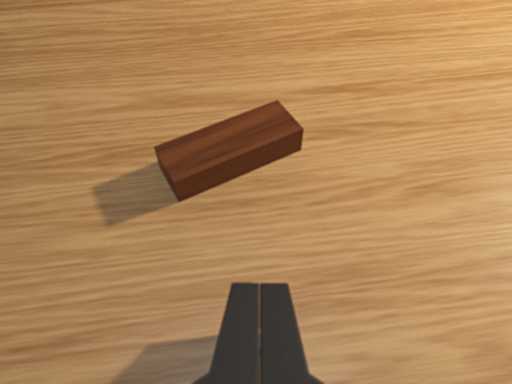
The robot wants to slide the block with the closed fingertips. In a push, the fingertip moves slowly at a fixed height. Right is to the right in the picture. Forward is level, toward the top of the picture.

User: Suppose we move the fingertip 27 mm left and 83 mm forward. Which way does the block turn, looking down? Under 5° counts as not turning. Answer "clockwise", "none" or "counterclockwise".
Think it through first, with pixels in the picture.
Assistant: The push goes from [259, 304] to [196, 126].
In the picture, it goes mostly up.
The center of mass is at [230, 148].
The push's line passes left of the center of mass.
Pushing up, left of the center of mass, turns it clockwise.
Answer: clockwise

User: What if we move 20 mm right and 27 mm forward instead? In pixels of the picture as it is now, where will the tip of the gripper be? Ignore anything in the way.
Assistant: [313, 233]
